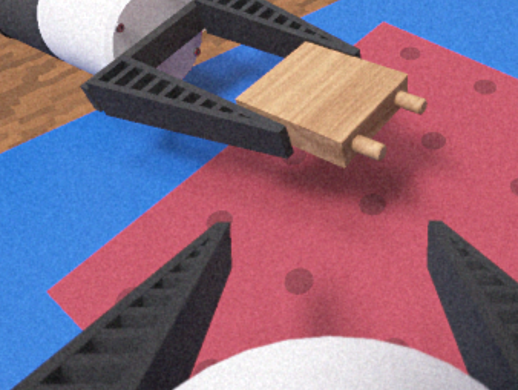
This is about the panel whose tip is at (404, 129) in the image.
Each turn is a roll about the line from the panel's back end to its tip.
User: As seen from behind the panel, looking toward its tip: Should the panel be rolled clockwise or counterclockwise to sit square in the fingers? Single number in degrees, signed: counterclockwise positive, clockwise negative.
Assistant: -5
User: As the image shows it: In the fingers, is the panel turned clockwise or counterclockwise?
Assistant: Clockwise
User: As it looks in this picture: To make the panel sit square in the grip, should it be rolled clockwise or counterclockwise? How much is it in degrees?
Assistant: Counterclockwise, 5°
